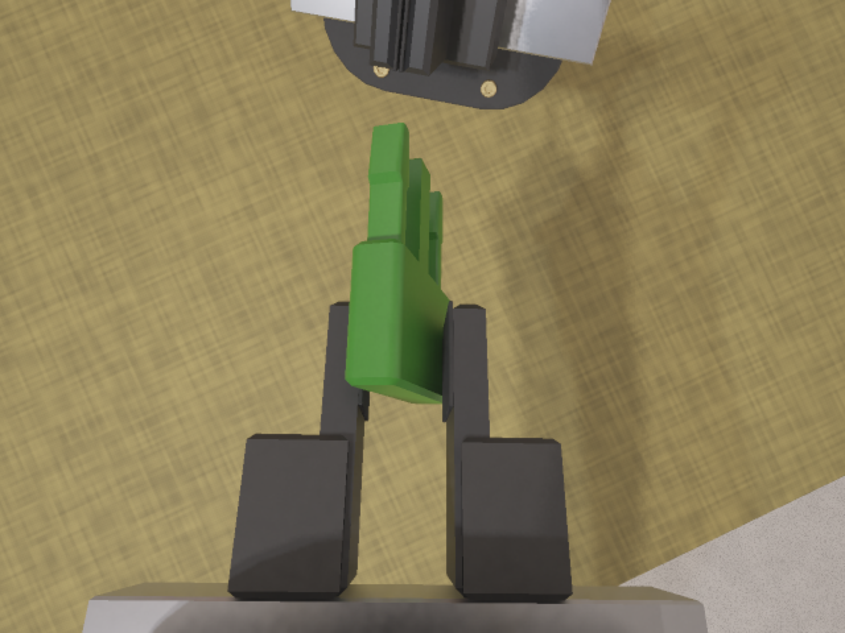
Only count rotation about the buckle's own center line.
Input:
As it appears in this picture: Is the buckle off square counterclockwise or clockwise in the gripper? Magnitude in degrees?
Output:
17° counterclockwise
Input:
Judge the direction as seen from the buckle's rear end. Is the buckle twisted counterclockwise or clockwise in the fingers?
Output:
Counterclockwise
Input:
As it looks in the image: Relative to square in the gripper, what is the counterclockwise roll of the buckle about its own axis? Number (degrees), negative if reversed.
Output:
17
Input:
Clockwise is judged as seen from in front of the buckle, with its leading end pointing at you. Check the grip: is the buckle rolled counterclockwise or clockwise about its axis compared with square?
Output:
Clockwise
